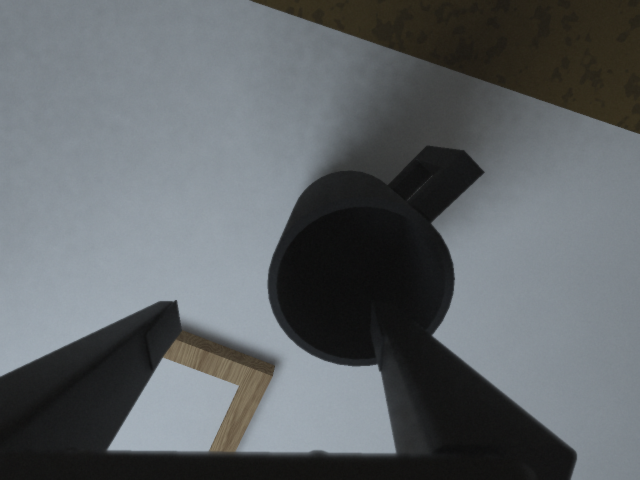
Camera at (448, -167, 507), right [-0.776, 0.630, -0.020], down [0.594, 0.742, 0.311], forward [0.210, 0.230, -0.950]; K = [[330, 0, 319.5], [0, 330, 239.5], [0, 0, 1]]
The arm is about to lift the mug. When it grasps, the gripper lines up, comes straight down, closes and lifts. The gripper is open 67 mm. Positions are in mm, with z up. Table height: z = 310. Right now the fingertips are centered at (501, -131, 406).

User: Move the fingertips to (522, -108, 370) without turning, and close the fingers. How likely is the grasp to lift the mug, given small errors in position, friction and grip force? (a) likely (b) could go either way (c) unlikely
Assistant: c

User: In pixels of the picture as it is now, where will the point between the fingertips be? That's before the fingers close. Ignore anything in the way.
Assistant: (284, 332)

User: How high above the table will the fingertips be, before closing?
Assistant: 60 mm

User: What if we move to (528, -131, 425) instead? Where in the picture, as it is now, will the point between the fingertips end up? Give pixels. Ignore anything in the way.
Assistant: (201, 394)

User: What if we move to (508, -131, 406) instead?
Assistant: (259, 327)

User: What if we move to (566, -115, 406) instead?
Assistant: (178, 430)

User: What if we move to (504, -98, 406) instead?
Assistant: (326, 379)

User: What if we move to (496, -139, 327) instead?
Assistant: (292, 227)

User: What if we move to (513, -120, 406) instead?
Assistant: (269, 354)

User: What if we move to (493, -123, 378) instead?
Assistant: (310, 283)

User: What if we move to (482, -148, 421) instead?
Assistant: (275, 265)
